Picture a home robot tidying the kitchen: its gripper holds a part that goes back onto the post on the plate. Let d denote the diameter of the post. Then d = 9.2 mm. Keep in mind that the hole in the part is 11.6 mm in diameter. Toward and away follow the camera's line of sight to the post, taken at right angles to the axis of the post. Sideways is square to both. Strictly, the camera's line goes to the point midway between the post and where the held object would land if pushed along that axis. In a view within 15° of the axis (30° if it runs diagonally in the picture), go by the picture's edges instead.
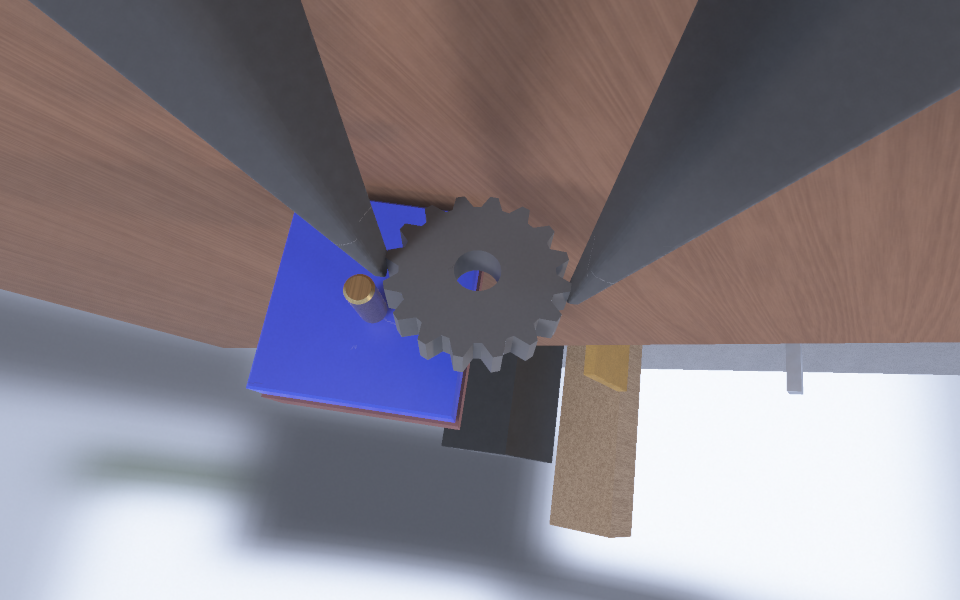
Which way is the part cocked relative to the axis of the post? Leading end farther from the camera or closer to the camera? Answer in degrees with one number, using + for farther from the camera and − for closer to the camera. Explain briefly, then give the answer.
Leading end at (476, 289)
10 mm back along its center line: (477, 269)
If it were straight, that would be at (476, 276)
The difference has a component of 6.7 px farther from the camera
At about 3.92 px/mm, that's 6.7 / 3.92 = 1.7 mm
Its back end leans asin(1.7 / 10) = 10° that way, so its leading end points closer to the camera
Answer: -10

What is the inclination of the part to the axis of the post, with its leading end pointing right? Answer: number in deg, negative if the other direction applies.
-5

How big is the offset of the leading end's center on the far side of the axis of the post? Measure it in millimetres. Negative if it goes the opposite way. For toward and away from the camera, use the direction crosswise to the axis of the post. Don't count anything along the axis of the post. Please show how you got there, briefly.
Leading end at (476, 289), post at (358, 288)
Gap along the axis ≈ 12.0 mm
Pushed straight on, it lands at (476, 302)
Its miss has a component of 53.5 px closer to the camera
Scale that way ≈ 3.36 px/mm
Offset = 53.5 / 3.36 = 15.9 mm
Answer: -15.9

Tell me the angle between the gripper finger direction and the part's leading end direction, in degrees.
11°

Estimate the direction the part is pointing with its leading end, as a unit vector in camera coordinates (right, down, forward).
[-0.03, 0.47, 0.88]
